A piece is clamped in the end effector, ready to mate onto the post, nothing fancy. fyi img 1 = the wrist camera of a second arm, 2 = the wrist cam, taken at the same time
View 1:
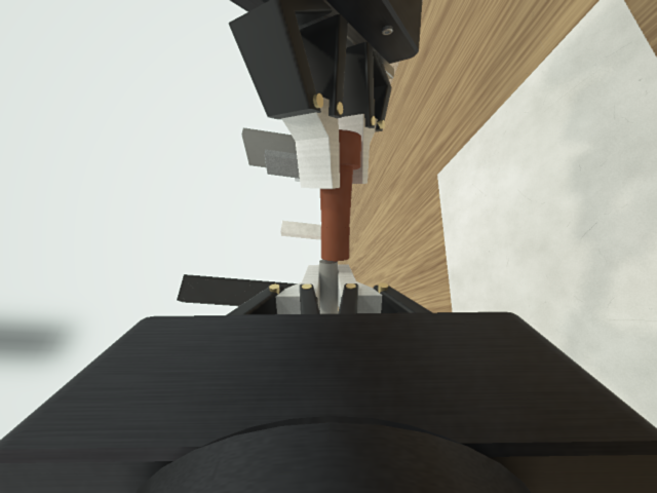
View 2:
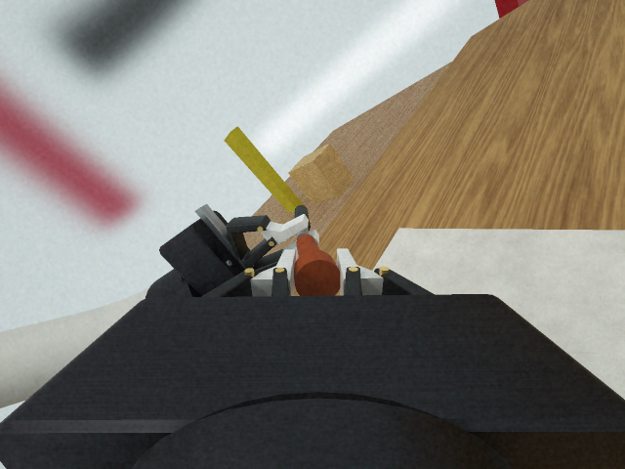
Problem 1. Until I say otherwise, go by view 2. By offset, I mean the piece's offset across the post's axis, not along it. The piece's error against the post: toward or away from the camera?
Away
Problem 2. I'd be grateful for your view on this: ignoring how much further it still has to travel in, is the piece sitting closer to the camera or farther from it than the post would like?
farther
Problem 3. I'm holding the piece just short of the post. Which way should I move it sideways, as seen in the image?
Left.
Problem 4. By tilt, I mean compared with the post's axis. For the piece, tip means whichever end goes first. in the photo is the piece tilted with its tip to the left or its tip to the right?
left
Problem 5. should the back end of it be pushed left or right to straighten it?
left
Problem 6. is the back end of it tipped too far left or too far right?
right
